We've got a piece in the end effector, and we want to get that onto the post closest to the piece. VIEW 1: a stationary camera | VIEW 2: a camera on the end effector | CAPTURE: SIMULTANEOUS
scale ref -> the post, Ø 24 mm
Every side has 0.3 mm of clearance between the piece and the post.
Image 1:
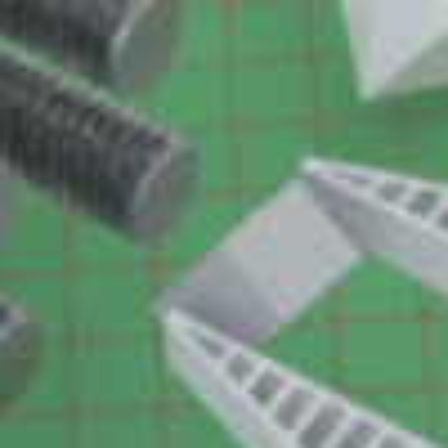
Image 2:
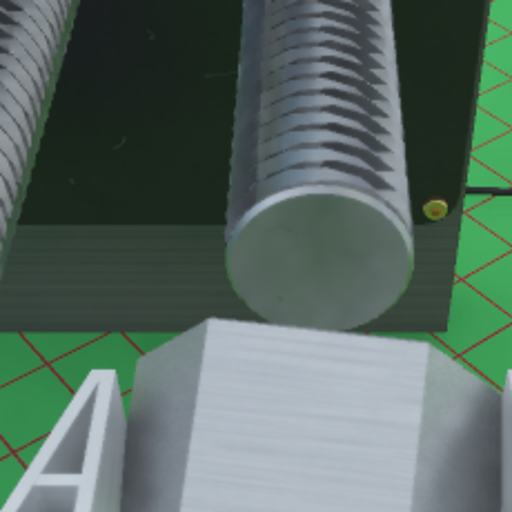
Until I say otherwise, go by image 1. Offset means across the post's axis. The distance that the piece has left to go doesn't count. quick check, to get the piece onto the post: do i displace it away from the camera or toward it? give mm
toward the camera, 5 mm

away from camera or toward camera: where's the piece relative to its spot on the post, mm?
away from camera, 5 mm

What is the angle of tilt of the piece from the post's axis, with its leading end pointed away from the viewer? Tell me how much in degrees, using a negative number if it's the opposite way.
-22

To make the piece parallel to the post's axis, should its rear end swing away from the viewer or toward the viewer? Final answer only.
Toward

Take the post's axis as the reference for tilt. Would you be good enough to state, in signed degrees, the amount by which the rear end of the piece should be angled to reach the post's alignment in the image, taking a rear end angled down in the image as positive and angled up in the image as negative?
-21°

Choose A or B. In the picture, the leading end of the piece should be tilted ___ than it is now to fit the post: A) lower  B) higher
A

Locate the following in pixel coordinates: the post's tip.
[167, 196]

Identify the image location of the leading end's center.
[225, 240]

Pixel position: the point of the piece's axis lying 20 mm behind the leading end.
[290, 315]

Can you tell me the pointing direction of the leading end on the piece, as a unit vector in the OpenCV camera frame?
[-0.65, -0.76, -0.07]

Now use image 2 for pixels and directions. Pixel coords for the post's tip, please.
[319, 267]

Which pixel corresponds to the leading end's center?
[322, 377]

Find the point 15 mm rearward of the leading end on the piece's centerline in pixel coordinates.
[306, 503]

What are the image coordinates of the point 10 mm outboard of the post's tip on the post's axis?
[320, 323]

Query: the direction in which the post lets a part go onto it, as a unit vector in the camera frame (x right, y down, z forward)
[0.00, -0.77, 0.63]

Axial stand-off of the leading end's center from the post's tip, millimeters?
14 mm

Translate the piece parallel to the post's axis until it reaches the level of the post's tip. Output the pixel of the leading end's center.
[322, 300]

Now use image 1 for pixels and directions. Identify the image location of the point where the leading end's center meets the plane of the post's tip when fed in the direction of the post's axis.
[170, 211]

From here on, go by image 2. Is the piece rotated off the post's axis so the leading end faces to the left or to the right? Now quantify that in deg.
Right, 8°

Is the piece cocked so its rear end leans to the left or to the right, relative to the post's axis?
Left
